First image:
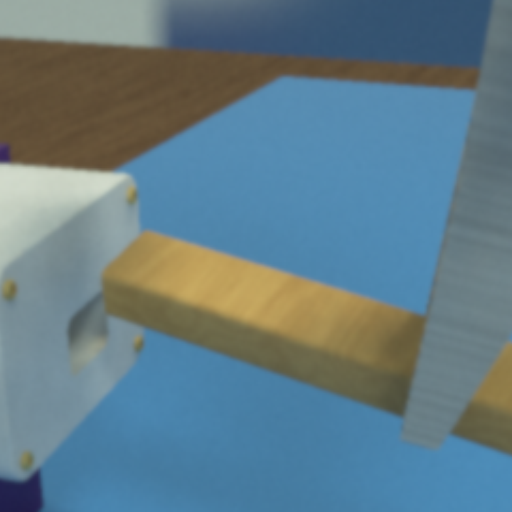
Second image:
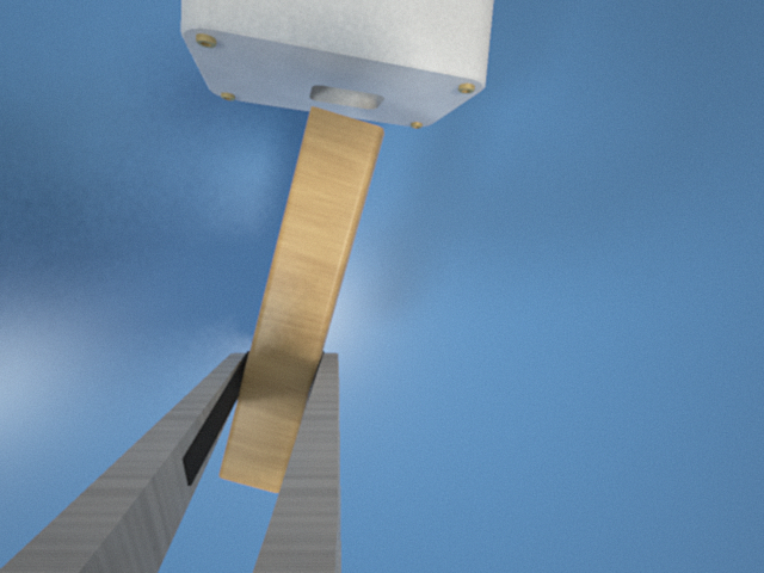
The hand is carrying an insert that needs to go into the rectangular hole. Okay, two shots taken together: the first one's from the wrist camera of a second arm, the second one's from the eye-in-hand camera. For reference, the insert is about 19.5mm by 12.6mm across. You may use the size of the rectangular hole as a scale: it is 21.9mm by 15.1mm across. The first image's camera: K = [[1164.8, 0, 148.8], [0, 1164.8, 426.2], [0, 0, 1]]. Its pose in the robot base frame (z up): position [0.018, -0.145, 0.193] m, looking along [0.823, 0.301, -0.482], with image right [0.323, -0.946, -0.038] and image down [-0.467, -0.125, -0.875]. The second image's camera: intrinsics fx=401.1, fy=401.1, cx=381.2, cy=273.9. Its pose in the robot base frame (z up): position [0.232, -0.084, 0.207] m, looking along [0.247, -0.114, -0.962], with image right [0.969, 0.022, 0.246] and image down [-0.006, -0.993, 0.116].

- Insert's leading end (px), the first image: [127, 272]
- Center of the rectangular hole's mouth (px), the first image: [88, 332]
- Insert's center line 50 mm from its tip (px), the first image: [326, 337]
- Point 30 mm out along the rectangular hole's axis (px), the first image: [207, 348]
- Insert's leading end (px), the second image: [349, 121]
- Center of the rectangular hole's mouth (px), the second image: [346, 98]
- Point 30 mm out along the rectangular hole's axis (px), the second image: [339, 197]
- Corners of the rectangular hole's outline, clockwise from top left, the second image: [312, 83], [387, 96], [375, 110], [308, 99]
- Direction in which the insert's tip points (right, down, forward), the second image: [0.28, -0.95, -0.16]
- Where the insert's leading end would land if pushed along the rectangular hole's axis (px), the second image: [352, 77]
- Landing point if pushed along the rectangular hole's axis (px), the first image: [81, 266]
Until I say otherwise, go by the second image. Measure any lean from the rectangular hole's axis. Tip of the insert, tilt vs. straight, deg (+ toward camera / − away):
5°
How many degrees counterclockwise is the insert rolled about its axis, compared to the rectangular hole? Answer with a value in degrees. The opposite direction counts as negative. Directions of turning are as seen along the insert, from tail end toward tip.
+14
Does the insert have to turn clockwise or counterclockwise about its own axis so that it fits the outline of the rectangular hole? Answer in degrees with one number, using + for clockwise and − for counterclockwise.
+14
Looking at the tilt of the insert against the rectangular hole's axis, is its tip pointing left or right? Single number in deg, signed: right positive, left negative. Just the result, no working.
+12
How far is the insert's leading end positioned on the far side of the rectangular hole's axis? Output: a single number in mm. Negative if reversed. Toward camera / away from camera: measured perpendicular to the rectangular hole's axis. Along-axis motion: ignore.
-17.1
